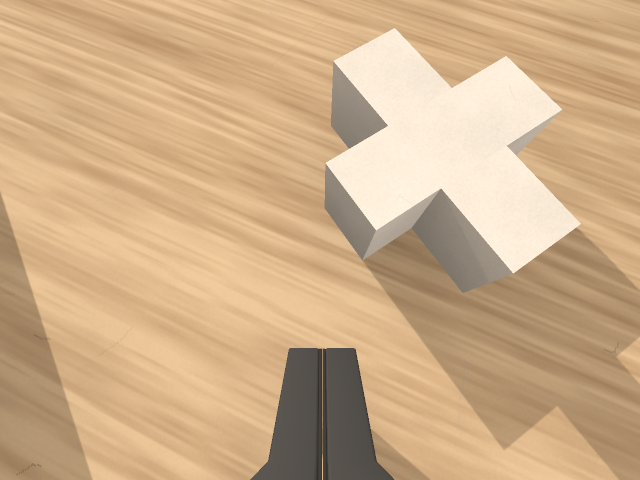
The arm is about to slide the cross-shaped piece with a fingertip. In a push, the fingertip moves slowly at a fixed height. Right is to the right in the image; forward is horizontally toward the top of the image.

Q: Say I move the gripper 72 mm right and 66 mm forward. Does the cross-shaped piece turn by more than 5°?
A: Yes.
